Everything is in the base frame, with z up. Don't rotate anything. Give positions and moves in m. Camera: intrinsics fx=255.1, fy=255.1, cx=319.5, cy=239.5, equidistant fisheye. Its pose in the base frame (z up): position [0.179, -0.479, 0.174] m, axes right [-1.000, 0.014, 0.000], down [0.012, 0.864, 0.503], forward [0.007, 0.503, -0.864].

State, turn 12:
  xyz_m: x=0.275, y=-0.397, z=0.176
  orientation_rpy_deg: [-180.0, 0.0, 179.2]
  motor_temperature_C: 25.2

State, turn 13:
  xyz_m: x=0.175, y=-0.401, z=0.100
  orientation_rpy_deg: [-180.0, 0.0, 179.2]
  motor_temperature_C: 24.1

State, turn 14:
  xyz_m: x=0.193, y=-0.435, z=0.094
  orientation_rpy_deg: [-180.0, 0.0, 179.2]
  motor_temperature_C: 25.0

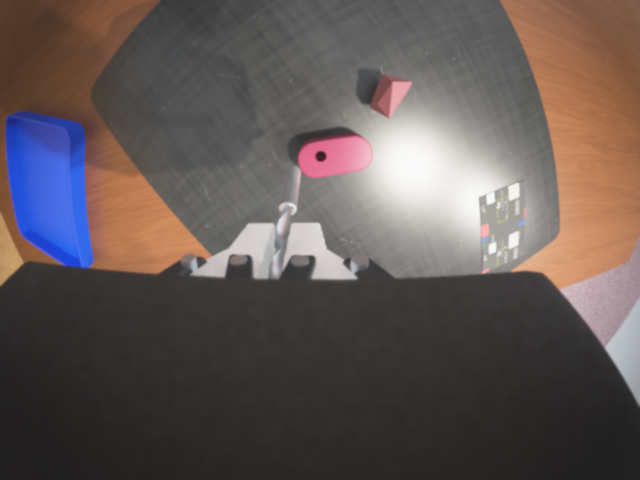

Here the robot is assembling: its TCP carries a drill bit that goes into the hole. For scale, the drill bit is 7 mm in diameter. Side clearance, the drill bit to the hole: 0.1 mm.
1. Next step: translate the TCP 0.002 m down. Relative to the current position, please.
x=0.000, y=0.000, z=-0.002
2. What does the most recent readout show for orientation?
[-180.0, 0.0, 179.2]
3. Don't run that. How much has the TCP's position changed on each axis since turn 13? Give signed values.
x=0.018, y=-0.034, z=-0.006
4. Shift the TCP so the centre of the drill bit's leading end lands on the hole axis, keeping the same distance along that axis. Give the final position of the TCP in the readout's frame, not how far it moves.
x=0.180, y=-0.434, z=0.094
